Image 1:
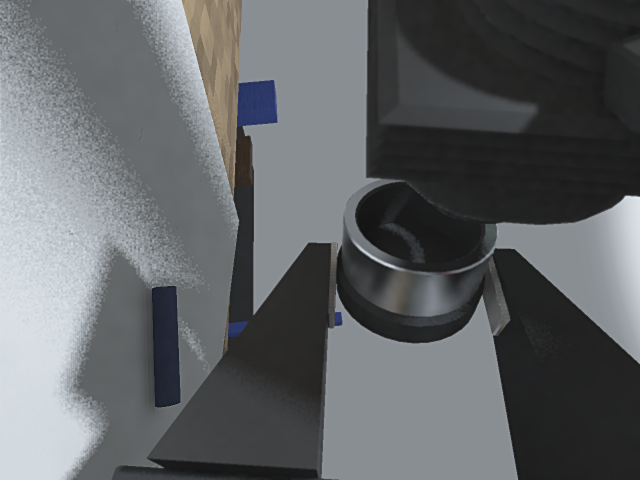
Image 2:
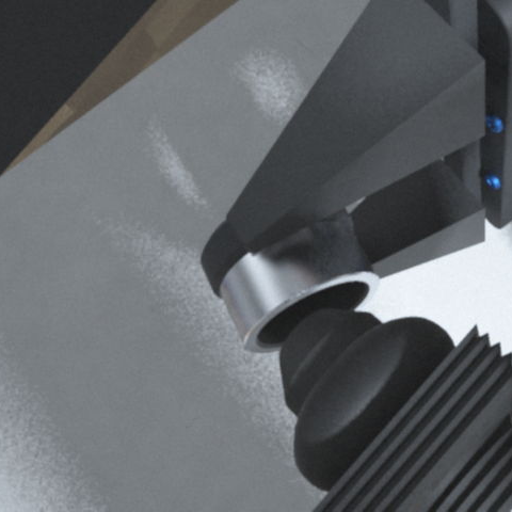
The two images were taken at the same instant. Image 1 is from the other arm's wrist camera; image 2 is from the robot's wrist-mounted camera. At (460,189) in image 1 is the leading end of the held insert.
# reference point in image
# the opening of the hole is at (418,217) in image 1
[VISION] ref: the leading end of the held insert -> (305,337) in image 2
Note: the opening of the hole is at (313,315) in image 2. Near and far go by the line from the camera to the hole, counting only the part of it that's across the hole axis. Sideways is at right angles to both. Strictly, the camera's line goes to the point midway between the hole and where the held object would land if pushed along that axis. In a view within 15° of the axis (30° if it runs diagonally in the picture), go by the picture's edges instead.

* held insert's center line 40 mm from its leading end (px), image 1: (554,41)
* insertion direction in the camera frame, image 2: [-0.43, -0.81, 0.40]
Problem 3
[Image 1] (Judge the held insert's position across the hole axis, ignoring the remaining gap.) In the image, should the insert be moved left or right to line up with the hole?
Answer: Left
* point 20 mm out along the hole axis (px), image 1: (433,147)
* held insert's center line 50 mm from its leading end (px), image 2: (472,492)
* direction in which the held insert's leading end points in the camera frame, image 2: [-0.68, -0.57, 0.47]
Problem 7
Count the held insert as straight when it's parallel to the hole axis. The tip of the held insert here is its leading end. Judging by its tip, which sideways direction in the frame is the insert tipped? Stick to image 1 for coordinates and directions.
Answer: Left
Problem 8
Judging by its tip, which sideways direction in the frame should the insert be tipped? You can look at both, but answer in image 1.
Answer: Right
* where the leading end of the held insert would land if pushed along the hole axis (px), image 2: (293,313)
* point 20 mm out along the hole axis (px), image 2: (349,385)
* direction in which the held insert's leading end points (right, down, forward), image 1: [-0.03, 0.45, 0.89]
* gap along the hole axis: 7 mm
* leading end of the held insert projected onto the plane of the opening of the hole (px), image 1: (454,210)
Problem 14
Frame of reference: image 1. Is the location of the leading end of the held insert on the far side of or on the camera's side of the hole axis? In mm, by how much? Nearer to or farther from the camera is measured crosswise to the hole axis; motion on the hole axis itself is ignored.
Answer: far side, 6 mm
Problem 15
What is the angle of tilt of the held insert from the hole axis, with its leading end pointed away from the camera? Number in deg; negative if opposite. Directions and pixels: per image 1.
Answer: +18
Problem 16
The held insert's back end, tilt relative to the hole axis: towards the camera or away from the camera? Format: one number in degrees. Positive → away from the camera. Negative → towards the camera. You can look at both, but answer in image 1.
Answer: -18
